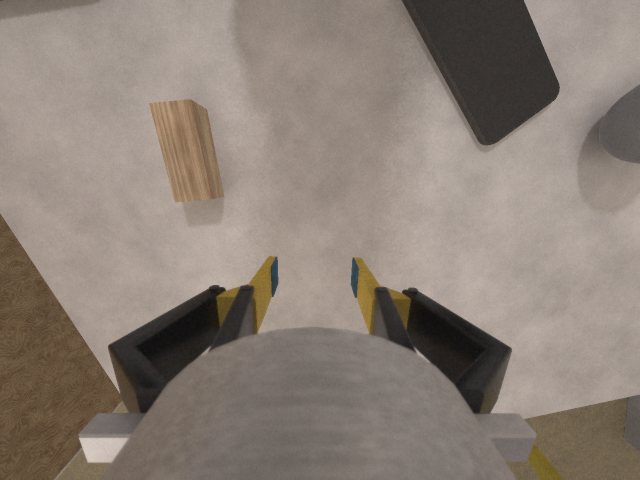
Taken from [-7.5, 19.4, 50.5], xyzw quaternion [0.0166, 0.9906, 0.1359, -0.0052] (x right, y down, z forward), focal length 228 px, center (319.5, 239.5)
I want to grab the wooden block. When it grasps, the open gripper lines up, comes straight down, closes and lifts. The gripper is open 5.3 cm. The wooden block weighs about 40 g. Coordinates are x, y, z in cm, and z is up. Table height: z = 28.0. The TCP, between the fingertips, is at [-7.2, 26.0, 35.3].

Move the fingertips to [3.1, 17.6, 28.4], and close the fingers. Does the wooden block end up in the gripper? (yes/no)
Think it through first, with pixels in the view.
Open fingertips: [170, 158] and [228, 159]
Their height above the table: 0.4 cm
Way in: clear.
The fingers overlap it by 2.4 cm from their tips.
Width at the pads: 3.3 cm
Once gripped, the pads press on it head-on.
Weight: about 40 g
Center of mass: [191, 155], 0.2 cm horizontally from the middle of where it's gripped
The pads can hold that.
Answer: yes

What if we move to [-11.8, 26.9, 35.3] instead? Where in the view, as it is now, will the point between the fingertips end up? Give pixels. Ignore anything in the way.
[378, 280]

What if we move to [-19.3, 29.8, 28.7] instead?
[432, 275]

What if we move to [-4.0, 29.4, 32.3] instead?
[281, 293]
